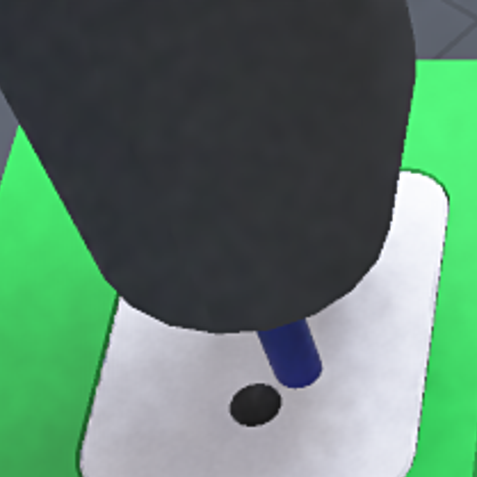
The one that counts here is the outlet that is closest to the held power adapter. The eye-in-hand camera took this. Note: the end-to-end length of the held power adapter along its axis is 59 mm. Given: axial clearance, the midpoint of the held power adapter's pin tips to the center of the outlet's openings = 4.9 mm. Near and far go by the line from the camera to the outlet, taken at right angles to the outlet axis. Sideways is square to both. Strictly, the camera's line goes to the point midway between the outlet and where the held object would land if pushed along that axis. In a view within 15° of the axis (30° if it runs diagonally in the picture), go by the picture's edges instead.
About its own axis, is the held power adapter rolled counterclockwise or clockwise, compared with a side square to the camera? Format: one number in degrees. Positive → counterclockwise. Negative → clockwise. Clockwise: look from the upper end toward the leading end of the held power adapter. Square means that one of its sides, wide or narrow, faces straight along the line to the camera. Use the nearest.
-23
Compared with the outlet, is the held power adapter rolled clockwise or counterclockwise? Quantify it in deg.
0°
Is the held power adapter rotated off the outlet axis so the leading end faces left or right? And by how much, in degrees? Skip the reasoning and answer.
4° left
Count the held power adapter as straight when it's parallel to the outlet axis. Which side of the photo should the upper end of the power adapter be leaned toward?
The left.
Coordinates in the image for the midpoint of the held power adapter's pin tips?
(315, 290)
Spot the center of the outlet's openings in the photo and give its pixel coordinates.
(271, 323)
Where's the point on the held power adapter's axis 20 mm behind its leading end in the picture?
(263, 143)
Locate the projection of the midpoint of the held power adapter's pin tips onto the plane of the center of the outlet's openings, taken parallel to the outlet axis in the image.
(329, 320)
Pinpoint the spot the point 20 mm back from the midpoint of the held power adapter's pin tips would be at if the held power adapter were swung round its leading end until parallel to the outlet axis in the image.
(246, 147)
